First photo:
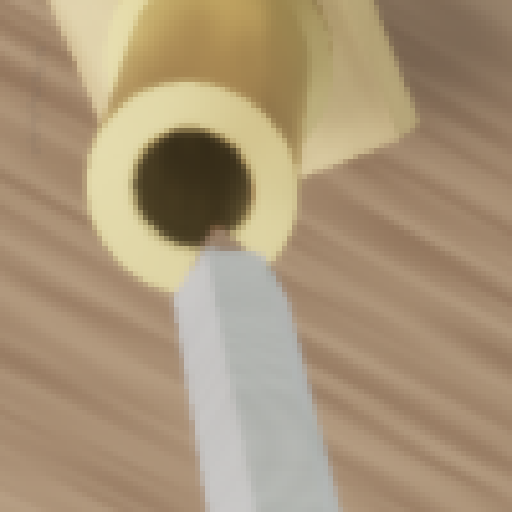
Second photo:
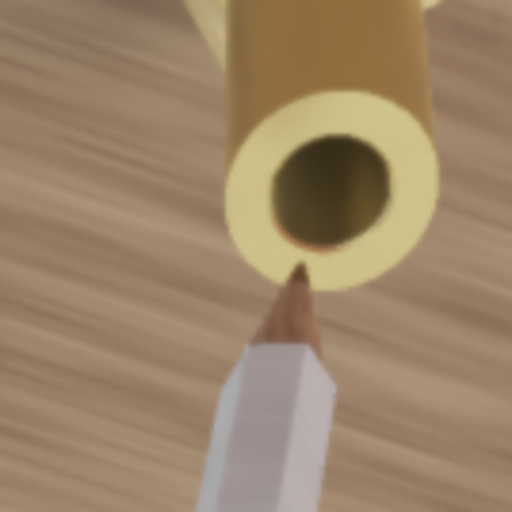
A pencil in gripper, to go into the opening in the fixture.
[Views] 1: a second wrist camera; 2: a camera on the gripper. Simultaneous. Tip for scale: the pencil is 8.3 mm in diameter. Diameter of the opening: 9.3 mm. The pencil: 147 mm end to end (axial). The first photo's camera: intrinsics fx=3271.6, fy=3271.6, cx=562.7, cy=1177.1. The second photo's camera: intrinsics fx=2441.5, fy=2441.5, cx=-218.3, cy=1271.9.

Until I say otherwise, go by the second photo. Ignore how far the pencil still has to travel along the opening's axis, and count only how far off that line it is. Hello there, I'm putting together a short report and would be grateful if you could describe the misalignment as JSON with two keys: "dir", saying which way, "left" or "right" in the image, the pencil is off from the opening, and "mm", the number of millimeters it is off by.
{"dir": "left", "mm": 2.5}

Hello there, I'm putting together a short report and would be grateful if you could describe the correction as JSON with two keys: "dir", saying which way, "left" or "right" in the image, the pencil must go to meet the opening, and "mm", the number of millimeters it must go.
{"dir": "right", "mm": 2.5}

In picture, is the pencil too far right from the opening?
No

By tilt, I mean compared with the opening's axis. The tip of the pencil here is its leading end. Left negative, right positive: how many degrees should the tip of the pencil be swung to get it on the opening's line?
-6°

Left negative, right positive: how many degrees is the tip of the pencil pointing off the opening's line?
6°
